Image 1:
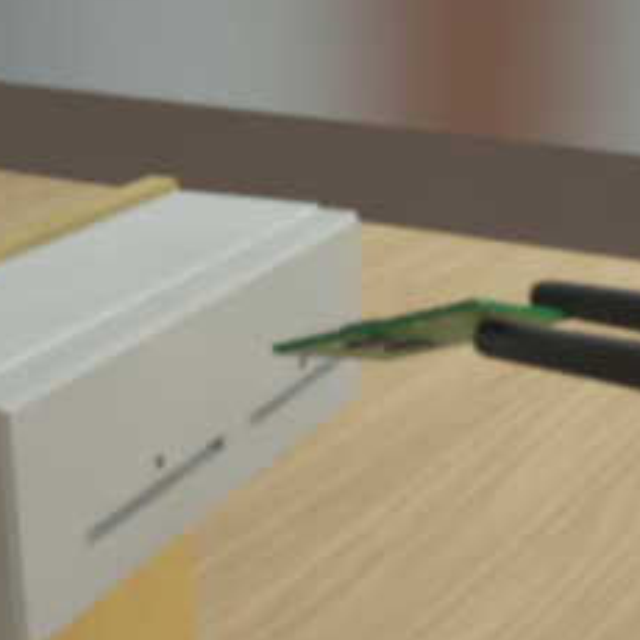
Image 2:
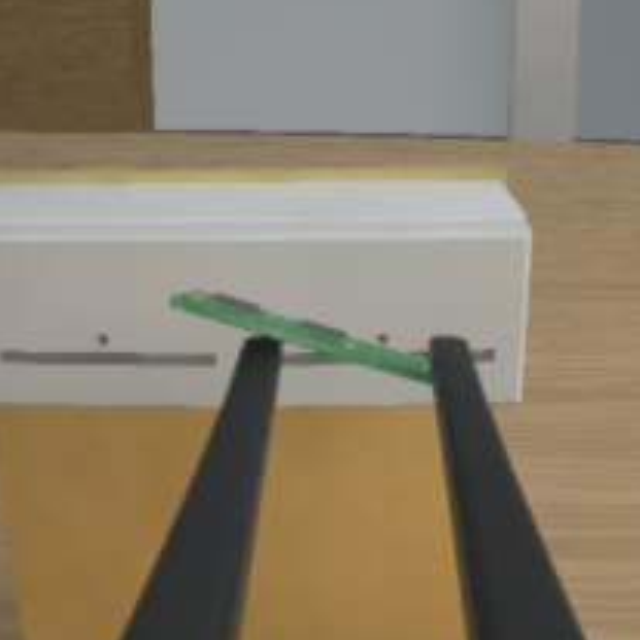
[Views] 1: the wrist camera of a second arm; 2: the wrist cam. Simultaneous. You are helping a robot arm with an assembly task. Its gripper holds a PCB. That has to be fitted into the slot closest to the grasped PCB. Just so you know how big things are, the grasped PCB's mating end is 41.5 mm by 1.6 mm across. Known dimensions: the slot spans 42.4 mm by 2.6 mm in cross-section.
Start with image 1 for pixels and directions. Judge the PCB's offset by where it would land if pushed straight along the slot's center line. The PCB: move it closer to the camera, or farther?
Farther
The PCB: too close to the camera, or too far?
Too close
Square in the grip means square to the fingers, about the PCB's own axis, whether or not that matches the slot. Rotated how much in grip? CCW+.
-17°
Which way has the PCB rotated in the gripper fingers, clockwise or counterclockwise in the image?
Clockwise
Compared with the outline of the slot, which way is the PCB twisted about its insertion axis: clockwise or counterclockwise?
It's twisted clockwise.
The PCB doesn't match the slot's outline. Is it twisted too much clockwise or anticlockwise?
clockwise
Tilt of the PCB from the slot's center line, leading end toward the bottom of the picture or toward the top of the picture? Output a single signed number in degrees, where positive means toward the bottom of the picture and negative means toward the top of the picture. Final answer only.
+18
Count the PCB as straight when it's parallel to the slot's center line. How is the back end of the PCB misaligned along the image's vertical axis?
Tilted up
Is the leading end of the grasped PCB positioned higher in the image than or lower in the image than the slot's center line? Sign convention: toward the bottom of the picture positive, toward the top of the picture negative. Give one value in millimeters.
-5.8
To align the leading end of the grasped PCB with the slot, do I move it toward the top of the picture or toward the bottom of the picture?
Down
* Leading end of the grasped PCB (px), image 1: [333, 353]
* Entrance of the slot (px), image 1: [301, 385]
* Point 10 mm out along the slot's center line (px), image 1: [355, 392]
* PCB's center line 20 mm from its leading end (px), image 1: [445, 328]
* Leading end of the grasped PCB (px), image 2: [311, 329]
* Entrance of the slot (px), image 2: [382, 358]
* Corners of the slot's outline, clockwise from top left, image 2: [268, 353], [495, 349], [494, 362], [268, 365]
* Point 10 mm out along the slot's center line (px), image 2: [386, 381]
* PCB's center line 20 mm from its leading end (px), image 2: [313, 337]
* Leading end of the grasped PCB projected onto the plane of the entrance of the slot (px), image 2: [311, 305]
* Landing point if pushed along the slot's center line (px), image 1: [269, 345]
